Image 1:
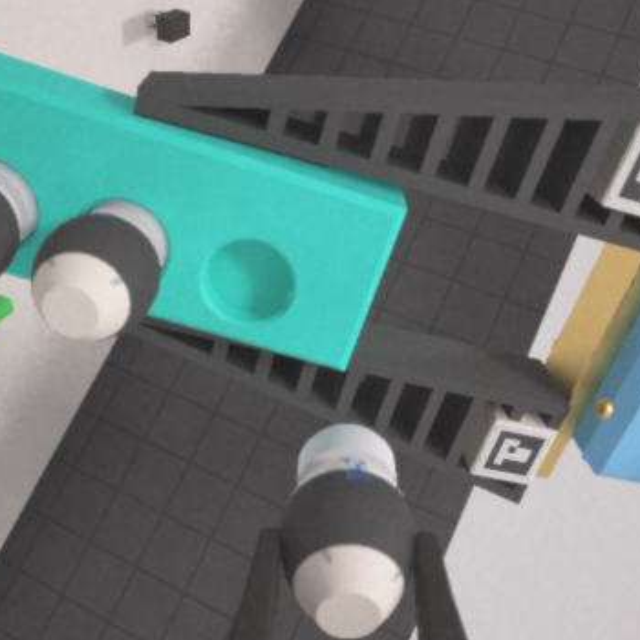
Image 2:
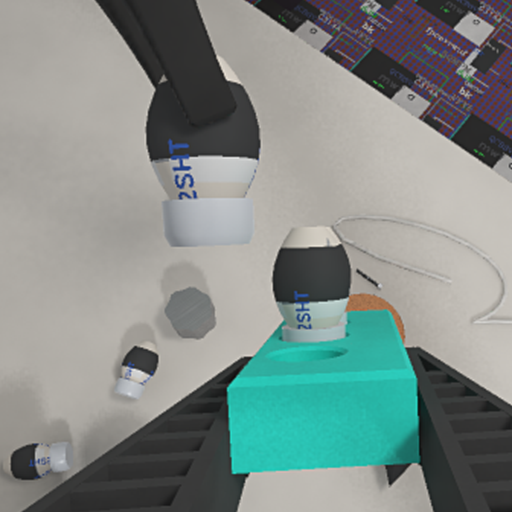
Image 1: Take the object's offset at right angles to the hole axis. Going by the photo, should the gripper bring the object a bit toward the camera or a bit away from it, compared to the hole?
A bit toward the camera, 20.2 mm.
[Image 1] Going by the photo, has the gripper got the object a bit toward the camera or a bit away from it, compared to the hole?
A bit away from the camera, 20.2 mm.
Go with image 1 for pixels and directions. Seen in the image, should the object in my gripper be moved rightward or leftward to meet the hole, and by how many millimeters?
Leftward, 22.2 mm
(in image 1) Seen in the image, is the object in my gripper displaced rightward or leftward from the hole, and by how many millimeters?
Rightward, 22.2 mm
